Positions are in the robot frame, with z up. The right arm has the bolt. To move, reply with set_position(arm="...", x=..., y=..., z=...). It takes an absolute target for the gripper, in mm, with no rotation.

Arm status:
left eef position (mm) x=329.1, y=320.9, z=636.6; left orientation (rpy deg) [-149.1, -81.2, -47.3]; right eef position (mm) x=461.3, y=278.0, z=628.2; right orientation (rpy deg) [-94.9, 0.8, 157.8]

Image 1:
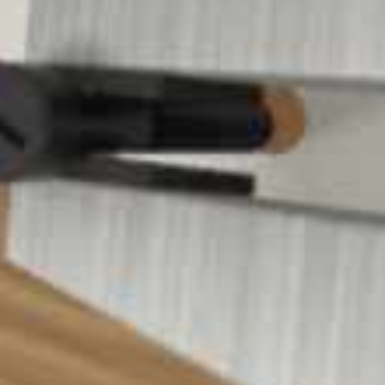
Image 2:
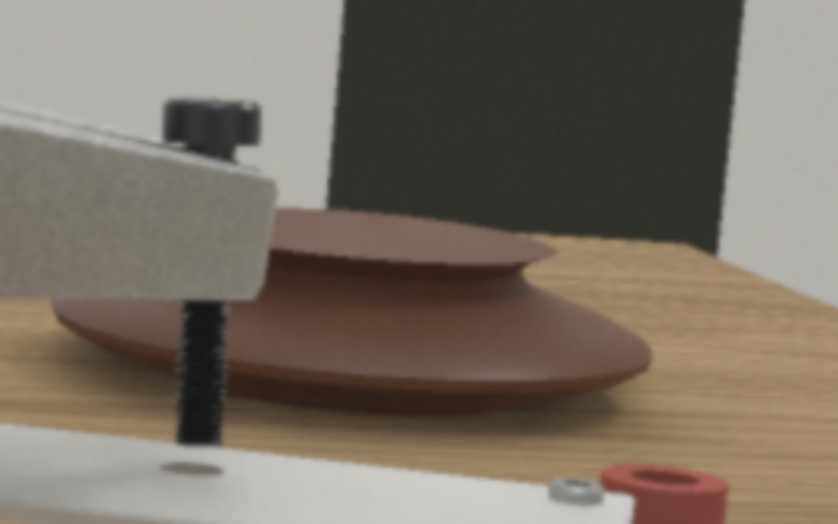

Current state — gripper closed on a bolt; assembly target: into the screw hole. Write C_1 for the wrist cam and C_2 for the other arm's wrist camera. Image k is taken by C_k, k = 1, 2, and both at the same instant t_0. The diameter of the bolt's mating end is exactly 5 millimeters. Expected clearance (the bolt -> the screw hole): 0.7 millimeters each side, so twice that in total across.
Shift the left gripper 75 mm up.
set_position(arm="left", x=329.1, y=320.9, z=711.6)

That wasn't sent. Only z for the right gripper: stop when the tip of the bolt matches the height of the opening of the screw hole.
set_position(arm="right", x=461.3, y=278.0, z=625.9)
